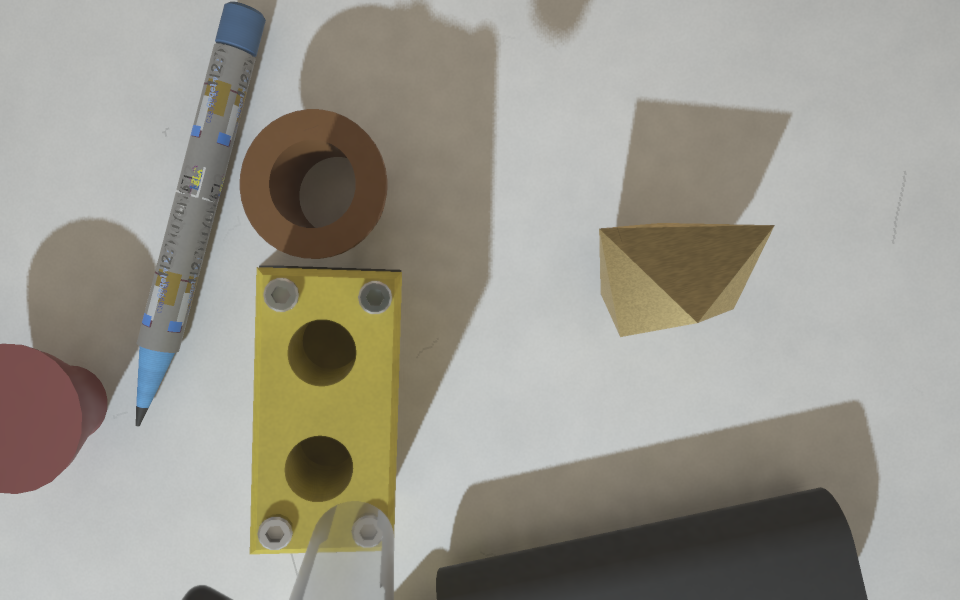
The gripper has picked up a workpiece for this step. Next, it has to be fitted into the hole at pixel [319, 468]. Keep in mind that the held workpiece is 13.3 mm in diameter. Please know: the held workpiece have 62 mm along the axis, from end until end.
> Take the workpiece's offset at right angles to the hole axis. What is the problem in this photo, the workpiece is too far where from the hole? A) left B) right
B

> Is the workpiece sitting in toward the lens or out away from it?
out

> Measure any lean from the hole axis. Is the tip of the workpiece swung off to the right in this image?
Yes.

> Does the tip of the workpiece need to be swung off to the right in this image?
No.

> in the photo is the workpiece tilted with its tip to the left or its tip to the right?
right
